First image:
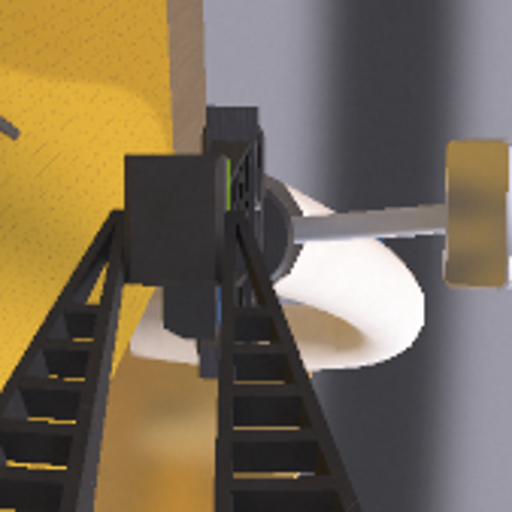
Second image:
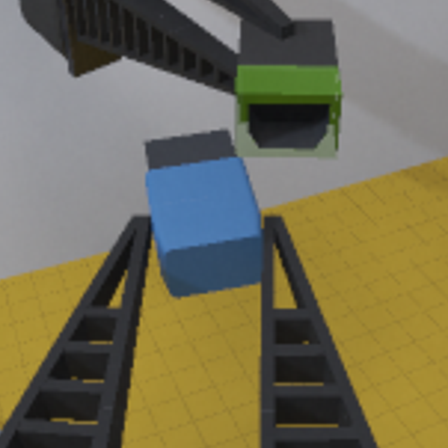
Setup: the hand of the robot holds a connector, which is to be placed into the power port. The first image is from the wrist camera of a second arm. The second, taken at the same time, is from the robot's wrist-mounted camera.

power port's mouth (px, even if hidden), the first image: (188, 214)
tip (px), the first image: (189, 305)
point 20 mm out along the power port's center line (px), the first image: (194, 212)
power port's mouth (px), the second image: (287, 126)
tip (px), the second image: (188, 156)
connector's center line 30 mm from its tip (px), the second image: (210, 250)
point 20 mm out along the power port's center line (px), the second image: (288, 181)
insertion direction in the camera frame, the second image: [-0.01, -0.60, 0.80]
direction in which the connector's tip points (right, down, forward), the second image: [-0.24, -0.59, 0.77]
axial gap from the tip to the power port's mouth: 11 mm
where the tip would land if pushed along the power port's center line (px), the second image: (192, 127)
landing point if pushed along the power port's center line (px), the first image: (185, 311)
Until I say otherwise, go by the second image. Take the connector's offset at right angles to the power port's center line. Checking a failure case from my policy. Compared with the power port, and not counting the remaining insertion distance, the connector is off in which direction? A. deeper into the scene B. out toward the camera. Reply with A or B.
A
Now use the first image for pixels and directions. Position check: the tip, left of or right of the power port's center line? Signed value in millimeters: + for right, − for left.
-1
